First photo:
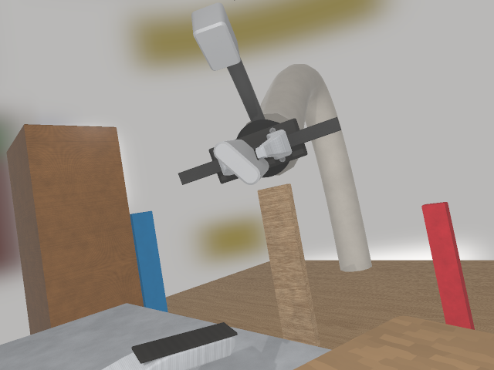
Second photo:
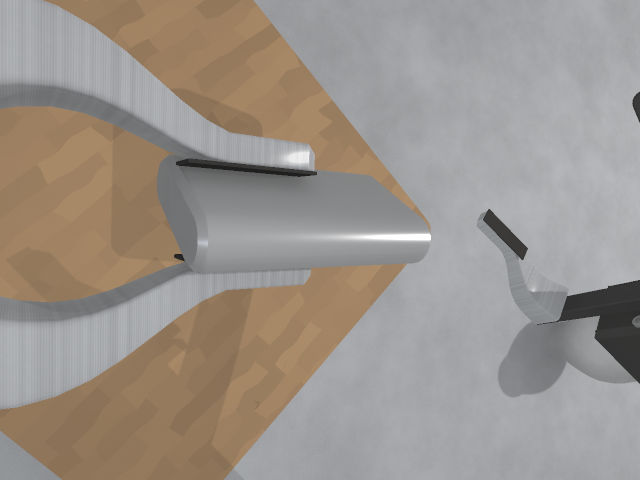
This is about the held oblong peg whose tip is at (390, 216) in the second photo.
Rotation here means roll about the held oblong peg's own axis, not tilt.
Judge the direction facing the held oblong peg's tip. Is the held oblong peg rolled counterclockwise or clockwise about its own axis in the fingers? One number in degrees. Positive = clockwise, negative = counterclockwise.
-29.9
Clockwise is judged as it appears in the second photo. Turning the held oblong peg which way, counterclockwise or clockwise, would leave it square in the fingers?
Counterclockwise
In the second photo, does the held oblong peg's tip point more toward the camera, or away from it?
Away
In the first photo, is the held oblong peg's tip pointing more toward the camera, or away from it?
Toward
